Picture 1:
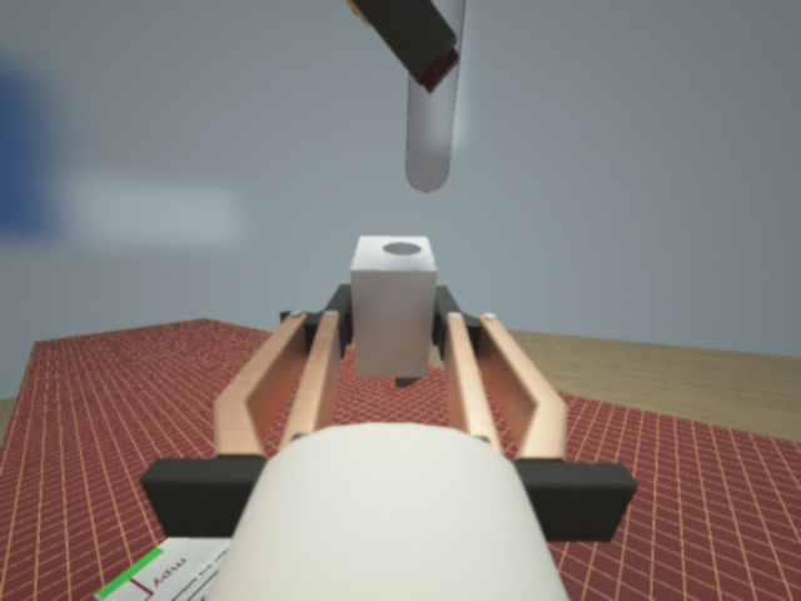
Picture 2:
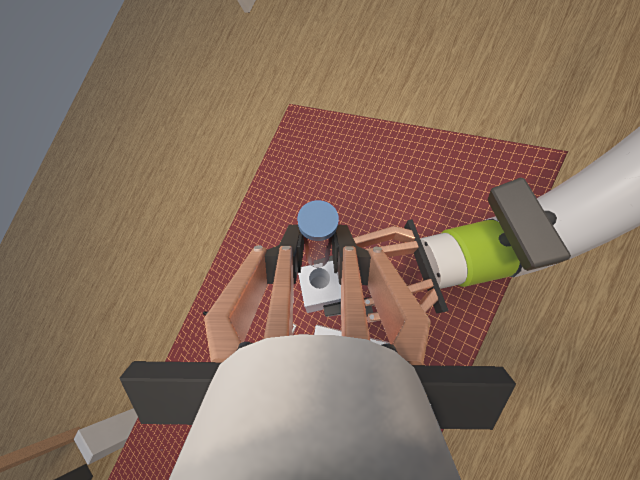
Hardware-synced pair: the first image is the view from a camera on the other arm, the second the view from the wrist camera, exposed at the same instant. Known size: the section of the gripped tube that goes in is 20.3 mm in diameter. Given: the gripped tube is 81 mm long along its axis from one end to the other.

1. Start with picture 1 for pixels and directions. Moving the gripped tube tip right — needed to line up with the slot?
No
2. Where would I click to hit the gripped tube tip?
(425, 191)
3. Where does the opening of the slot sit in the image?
(402, 248)
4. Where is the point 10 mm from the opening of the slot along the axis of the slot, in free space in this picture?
(402, 229)
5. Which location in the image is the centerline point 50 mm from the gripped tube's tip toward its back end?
(434, 60)
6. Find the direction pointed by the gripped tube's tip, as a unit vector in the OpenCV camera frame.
[-0.02, 0.87, 0.50]
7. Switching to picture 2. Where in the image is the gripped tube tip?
(317, 259)
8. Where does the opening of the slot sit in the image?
(319, 278)
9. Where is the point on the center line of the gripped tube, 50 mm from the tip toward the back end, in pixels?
(317, 238)
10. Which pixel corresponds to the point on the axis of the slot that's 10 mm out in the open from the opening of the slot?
(319, 275)
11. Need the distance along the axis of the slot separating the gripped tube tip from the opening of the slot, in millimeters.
28.7 mm
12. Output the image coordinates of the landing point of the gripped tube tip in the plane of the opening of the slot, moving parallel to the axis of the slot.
(317, 268)
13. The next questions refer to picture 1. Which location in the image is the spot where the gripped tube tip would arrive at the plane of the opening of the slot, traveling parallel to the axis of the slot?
(422, 248)
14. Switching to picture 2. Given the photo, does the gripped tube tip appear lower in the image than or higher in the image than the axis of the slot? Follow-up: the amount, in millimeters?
Higher, 10.4 mm
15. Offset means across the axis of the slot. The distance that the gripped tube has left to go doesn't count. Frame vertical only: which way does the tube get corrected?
Toward the bottom
